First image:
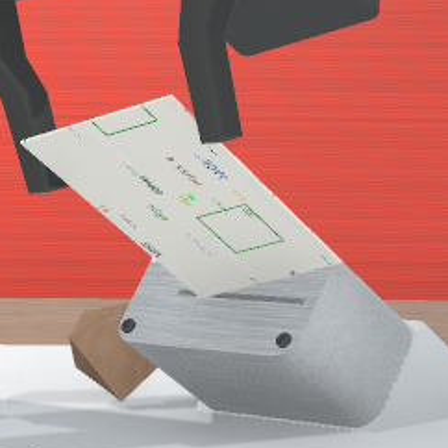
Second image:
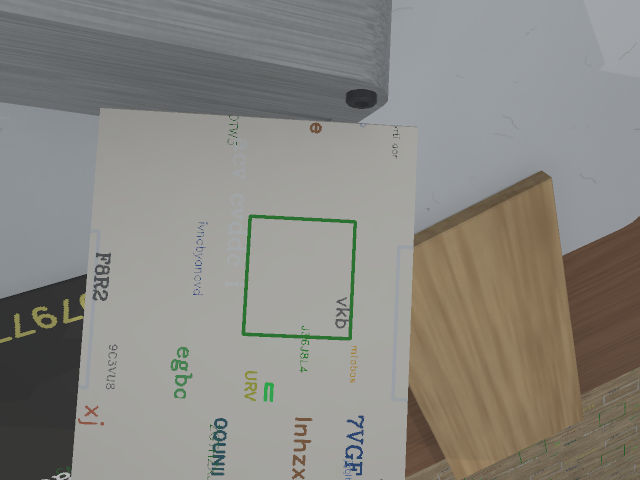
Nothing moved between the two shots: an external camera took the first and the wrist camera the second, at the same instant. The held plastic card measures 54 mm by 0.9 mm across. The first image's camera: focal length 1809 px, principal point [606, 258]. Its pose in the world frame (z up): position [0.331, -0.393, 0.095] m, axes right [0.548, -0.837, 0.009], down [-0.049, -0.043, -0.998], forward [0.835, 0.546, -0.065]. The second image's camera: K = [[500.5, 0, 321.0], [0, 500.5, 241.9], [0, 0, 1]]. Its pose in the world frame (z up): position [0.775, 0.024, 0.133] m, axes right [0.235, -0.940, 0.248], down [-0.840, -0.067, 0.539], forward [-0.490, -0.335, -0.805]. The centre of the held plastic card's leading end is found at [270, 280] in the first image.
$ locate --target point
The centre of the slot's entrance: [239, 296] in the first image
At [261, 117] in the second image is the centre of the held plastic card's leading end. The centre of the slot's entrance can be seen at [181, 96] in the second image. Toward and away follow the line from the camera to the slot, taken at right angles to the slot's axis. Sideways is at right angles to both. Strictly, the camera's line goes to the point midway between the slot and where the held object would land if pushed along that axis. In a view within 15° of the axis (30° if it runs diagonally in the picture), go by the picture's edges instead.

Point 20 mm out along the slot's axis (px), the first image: [201, 263]
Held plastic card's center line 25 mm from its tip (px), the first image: [223, 237]
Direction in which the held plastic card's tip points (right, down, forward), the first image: [0.44, 0.53, 0.72]
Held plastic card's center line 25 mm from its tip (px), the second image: [252, 263]
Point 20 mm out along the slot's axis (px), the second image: [173, 211]
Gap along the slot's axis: 3 mm
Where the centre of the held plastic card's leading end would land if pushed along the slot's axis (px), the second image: [262, 99]
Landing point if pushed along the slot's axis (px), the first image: [276, 285]
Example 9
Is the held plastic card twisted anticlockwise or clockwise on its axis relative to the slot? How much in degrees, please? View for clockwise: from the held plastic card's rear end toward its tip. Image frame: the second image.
Anticlockwise, 17°
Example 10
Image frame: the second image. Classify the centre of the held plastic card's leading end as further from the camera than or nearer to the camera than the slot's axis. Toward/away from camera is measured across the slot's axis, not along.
Nearer
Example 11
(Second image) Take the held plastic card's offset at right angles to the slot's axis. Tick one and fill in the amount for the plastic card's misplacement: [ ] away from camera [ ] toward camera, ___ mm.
Toward camera, 3 mm
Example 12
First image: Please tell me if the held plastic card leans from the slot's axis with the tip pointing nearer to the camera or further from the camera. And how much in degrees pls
0°
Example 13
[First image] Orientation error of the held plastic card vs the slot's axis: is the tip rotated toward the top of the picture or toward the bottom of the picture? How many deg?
0°
